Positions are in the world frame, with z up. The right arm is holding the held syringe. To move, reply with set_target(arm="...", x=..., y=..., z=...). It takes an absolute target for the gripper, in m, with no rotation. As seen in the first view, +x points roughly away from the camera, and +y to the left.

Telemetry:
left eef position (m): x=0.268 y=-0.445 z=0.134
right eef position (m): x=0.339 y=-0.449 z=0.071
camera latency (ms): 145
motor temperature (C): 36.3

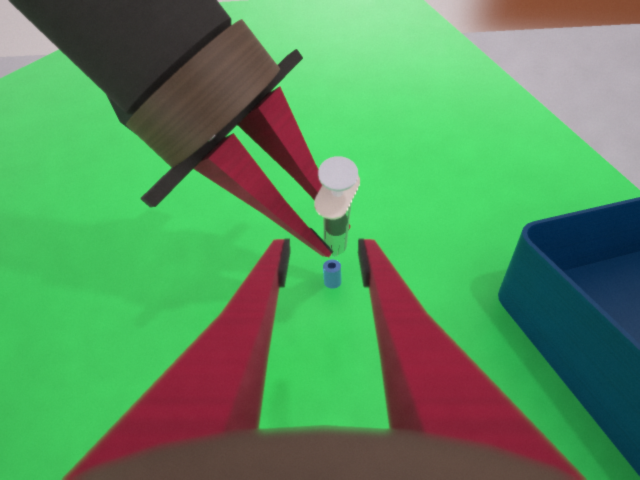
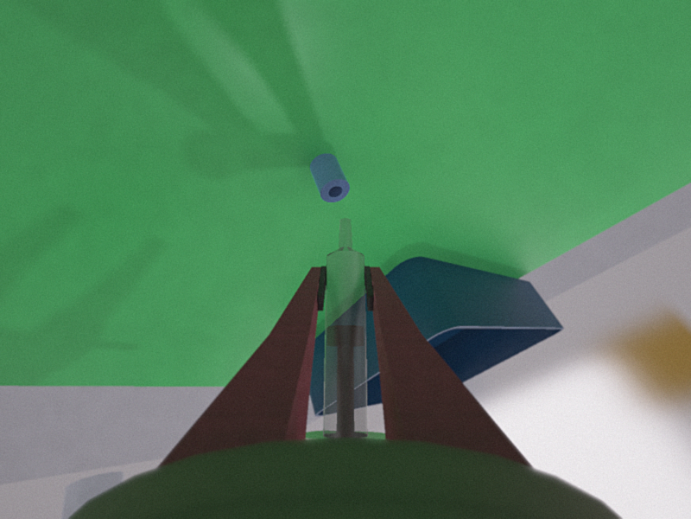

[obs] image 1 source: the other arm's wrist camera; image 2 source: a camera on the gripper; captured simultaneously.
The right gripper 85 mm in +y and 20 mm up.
set_target(arm="right", x=0.339, y=-0.364, z=0.091)
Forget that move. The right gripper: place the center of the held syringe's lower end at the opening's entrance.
set_target(arm="right", x=0.341, y=-0.447, z=0.058)
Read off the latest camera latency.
145 ms
